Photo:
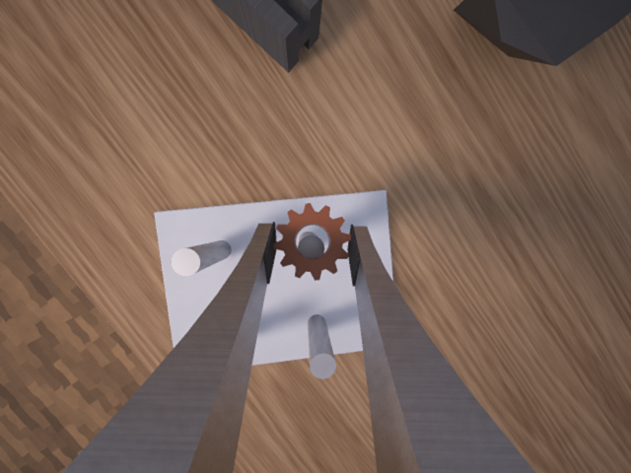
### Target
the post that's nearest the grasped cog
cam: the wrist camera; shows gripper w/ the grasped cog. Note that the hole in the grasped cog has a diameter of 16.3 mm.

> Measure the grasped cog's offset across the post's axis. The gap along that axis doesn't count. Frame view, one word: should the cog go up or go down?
down
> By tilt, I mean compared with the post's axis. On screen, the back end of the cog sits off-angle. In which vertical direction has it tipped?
Up
